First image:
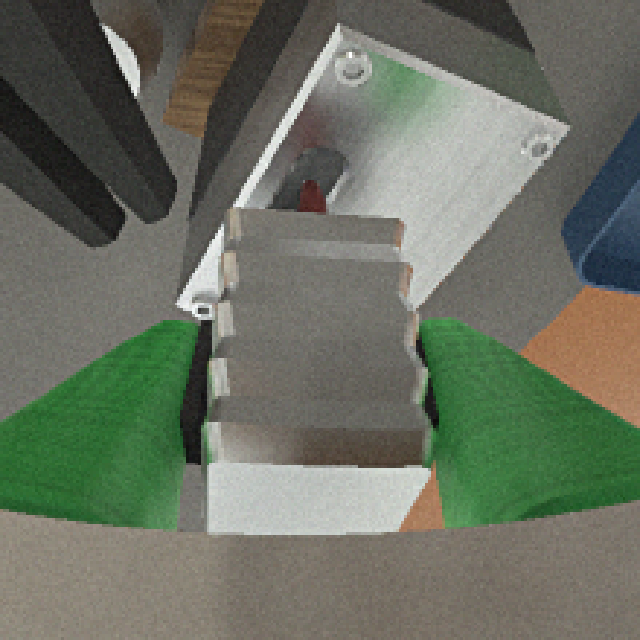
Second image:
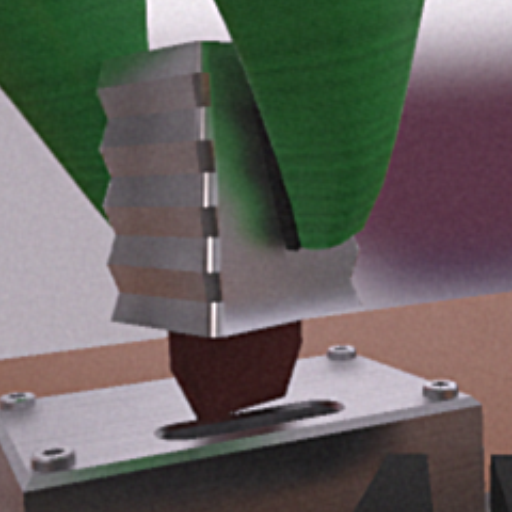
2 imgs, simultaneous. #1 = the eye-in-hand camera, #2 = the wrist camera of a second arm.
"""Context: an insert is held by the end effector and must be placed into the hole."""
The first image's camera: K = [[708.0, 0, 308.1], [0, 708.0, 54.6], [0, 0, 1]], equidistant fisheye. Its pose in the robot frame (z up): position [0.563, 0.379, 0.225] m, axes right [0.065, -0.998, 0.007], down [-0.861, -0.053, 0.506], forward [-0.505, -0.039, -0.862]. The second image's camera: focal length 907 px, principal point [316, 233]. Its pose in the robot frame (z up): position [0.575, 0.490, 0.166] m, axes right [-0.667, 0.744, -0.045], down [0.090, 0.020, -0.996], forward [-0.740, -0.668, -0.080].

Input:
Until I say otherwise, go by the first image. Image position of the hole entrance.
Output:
[293, 211]
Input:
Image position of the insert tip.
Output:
[305, 218]
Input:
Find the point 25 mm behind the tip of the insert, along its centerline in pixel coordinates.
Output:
[306, 317]
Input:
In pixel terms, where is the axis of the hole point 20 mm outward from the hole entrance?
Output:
[292, 287]
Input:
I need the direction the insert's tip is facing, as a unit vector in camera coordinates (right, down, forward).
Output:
[-0.01, -0.51, 0.86]
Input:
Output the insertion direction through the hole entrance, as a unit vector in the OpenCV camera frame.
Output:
[-0.01, -0.51, 0.86]
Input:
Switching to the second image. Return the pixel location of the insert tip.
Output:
[242, 406]
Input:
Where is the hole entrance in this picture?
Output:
[252, 418]
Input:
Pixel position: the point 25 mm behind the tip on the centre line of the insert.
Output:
[235, 267]
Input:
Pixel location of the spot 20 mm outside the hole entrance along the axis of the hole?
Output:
[246, 307]
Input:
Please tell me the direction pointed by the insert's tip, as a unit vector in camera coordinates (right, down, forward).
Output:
[0.05, 1.00, 0.08]
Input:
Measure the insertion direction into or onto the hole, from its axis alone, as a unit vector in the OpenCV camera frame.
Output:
[0.05, 1.00, 0.08]
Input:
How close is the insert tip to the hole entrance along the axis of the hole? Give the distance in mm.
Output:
2 mm
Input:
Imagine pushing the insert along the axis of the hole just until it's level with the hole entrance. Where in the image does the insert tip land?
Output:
[243, 417]
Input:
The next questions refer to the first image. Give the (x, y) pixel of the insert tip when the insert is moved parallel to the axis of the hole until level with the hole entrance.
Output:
[305, 211]
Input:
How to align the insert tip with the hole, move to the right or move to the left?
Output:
Left
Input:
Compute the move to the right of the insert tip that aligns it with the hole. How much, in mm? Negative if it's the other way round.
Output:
-2
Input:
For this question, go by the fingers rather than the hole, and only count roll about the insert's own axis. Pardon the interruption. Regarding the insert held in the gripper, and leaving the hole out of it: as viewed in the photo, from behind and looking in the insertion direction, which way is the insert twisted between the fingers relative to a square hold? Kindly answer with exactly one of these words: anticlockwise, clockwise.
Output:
clockwise
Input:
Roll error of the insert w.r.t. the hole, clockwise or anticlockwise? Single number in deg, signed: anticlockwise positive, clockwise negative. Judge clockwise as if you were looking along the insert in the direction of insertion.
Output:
20
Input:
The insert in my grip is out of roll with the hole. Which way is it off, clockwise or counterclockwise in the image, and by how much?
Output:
Counterclockwise, by 20°.
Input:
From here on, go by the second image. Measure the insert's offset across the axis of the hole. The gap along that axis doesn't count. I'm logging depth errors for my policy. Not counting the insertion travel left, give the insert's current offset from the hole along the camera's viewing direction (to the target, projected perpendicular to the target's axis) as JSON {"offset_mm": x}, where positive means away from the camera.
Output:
{"offset_mm": 2}
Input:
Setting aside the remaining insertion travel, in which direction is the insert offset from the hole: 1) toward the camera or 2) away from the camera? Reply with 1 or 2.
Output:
2
